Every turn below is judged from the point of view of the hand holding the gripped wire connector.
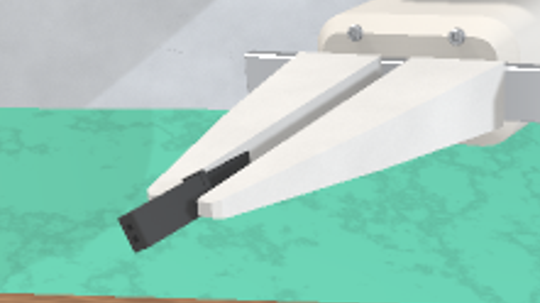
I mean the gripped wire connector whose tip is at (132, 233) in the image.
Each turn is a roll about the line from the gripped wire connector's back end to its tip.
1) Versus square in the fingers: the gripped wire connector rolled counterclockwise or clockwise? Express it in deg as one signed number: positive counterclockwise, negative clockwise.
-25
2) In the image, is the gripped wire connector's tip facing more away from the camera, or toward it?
toward
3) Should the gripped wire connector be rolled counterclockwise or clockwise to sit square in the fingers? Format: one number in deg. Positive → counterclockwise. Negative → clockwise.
25
